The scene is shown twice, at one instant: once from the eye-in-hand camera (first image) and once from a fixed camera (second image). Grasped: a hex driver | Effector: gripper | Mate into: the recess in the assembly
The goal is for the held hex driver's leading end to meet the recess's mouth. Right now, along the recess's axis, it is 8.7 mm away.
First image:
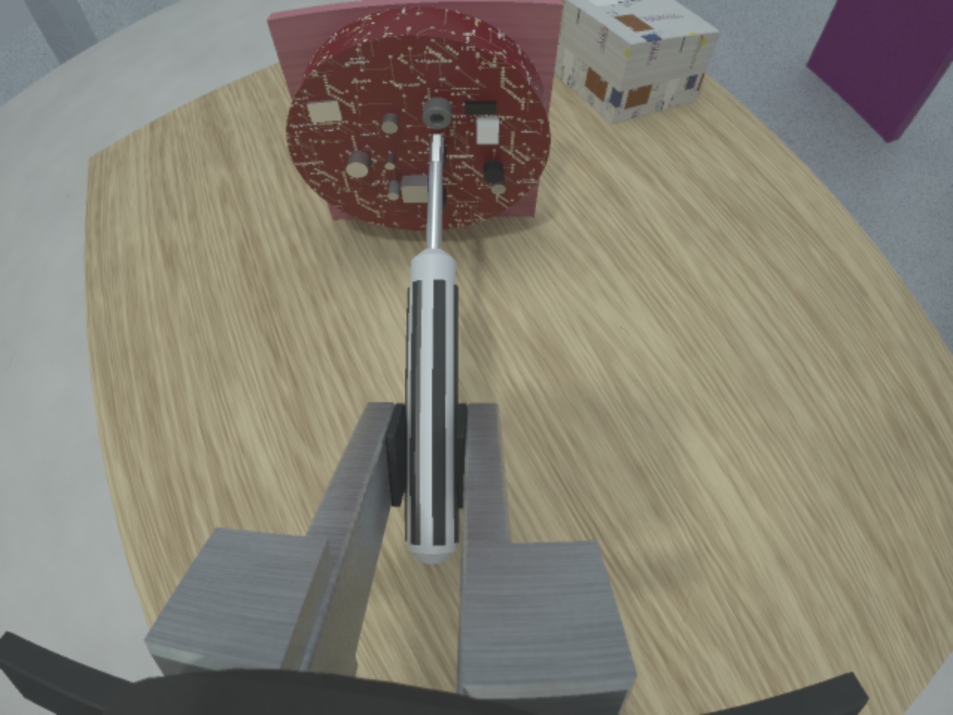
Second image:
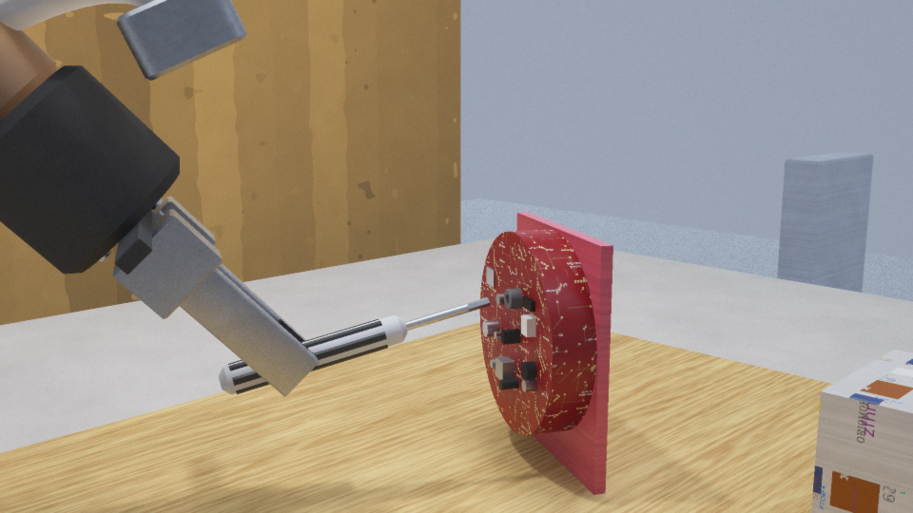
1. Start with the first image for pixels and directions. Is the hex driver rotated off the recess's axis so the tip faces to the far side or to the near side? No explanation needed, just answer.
Near side
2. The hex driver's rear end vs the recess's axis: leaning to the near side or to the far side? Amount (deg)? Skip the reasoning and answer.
12° to the far side
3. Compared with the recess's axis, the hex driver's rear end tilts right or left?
Right
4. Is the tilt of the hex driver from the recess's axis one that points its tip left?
Yes
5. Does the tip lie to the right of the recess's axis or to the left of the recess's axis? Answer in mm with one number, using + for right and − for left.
0.5
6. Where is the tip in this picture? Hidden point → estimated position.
(437, 137)
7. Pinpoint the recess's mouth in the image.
(436, 119)
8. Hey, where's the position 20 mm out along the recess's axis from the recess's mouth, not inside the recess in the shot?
(433, 162)
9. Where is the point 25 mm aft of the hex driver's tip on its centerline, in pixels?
(434, 208)
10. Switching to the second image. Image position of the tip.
(488, 301)
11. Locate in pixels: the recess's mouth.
(507, 299)
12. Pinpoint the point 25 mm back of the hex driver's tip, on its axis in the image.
(434, 317)
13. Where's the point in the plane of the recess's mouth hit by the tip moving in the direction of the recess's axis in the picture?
(507, 299)
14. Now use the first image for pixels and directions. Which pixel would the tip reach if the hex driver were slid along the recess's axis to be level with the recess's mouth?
(438, 119)
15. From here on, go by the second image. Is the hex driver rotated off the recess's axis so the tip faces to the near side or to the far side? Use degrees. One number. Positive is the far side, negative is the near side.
-3
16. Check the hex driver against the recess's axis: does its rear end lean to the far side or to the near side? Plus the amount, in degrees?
3° to the far side
